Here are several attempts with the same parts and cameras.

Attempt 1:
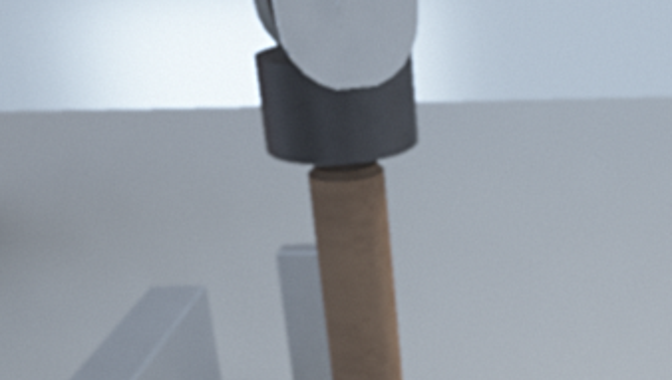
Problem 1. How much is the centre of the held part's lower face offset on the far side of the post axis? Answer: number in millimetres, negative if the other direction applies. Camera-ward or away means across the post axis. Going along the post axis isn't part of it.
0.0

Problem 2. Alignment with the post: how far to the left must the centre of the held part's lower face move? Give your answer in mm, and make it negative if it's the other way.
0.0

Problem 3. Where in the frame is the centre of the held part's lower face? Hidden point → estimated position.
(343, 145)

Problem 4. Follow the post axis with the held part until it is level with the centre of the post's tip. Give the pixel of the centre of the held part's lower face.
(345, 163)

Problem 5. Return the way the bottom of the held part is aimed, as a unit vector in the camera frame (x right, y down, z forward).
[0.02, 0.92, 0.40]

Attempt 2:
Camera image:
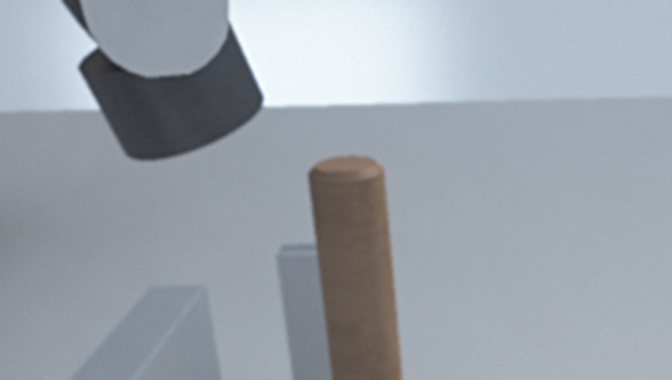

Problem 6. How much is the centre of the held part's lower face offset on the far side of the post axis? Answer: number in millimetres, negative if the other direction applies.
10.7

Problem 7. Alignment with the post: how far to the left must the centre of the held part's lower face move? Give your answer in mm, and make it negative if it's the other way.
-20.9

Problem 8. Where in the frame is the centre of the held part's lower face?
(195, 124)

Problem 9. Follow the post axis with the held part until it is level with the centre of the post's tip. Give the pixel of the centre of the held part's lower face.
(201, 158)

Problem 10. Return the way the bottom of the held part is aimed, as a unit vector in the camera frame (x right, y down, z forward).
[0.26, 0.79, 0.56]

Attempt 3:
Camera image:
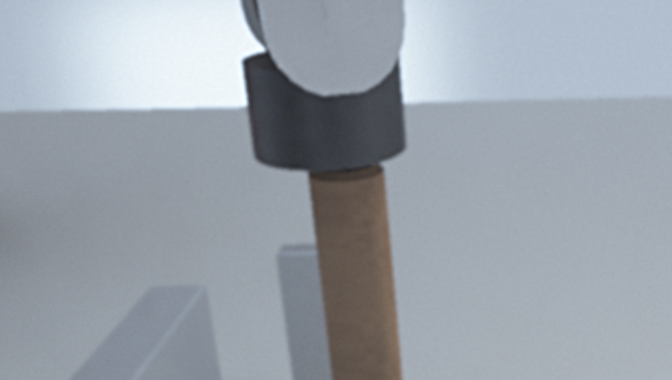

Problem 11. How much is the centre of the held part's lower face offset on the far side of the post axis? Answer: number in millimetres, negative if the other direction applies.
-0.2

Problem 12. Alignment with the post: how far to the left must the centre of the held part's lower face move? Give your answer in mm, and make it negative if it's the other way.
-1.8

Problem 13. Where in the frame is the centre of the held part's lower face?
(331, 151)

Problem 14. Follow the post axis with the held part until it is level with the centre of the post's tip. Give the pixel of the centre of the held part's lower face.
(332, 165)

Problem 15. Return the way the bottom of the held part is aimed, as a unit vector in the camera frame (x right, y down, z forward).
[0.02, 0.92, 0.40]

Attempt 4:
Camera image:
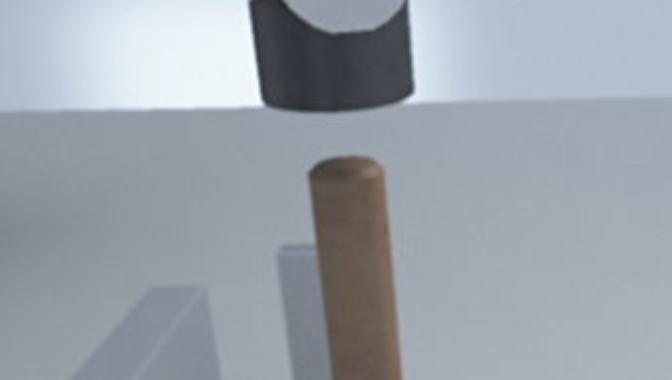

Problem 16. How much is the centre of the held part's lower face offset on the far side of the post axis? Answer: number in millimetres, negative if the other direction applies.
0.1

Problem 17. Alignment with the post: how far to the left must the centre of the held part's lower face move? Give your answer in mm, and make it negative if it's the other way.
0.1

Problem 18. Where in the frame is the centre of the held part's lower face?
(338, 96)

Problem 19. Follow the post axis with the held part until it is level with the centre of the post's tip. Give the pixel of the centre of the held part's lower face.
(345, 163)

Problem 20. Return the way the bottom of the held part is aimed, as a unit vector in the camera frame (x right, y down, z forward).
[0.02, 0.91, 0.41]

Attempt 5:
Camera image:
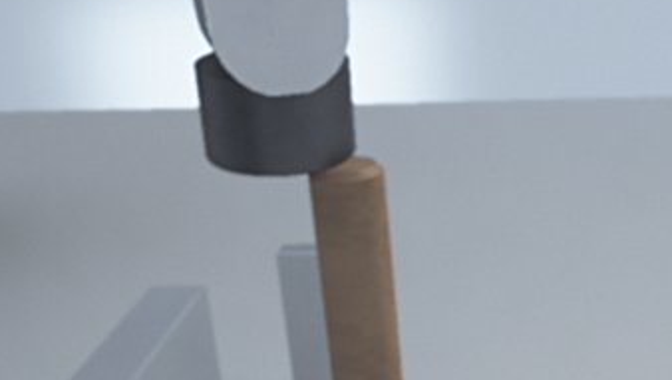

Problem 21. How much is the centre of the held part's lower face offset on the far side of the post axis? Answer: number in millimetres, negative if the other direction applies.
5.8

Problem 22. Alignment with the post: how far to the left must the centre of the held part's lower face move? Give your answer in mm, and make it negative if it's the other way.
-9.1

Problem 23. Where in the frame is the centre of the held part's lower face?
(282, 151)

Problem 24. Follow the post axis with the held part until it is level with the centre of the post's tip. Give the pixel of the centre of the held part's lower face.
(283, 158)

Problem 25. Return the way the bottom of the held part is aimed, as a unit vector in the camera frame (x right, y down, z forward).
[-0.03, 0.88, 0.47]

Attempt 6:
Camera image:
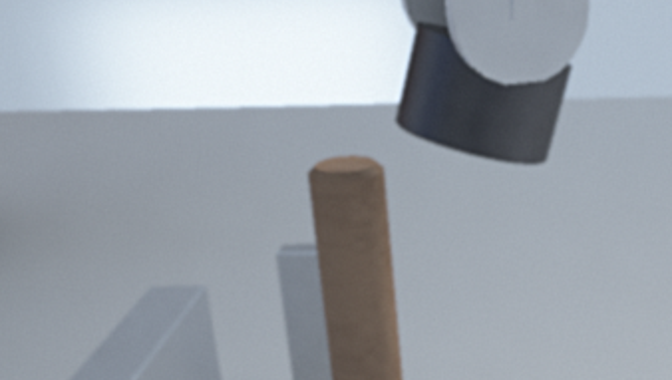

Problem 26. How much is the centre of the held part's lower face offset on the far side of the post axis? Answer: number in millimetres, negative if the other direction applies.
-8.6

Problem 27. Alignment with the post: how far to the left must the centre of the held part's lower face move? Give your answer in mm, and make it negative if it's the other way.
18.5

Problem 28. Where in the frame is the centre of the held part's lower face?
(471, 141)

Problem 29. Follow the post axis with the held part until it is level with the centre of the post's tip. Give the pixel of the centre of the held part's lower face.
(473, 172)

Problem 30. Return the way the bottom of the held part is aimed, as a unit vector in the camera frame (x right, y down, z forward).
[-0.26, 0.92, 0.30]

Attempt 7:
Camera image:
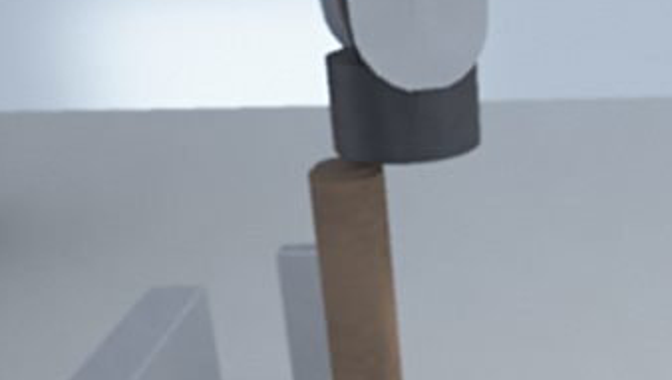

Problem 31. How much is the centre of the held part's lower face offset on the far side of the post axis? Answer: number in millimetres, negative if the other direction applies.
1.7

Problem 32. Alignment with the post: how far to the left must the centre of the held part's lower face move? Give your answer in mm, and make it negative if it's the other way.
9.6

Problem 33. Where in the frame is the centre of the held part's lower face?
(408, 145)

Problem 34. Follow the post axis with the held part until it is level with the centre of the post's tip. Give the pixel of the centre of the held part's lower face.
(409, 156)

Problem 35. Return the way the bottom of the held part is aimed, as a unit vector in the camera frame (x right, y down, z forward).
[0.02, 0.92, 0.40]

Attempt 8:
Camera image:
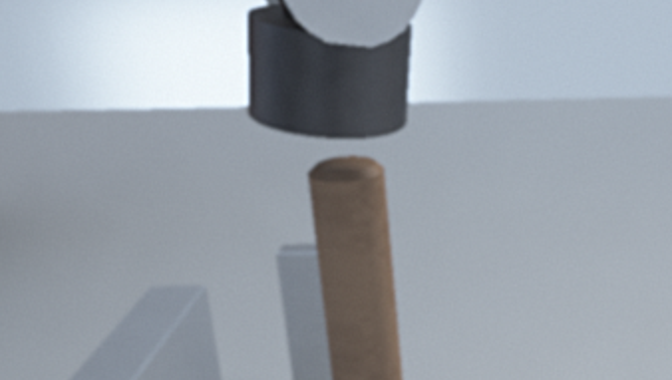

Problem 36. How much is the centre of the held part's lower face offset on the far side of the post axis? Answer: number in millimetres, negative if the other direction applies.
-3.6

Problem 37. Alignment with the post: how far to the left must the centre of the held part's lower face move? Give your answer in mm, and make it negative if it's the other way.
-1.7

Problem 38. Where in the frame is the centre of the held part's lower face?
(328, 117)

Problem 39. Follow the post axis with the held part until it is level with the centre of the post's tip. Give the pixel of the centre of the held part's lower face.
(334, 171)

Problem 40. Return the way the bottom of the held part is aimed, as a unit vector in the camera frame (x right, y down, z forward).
[-0.12, 0.91, 0.41]
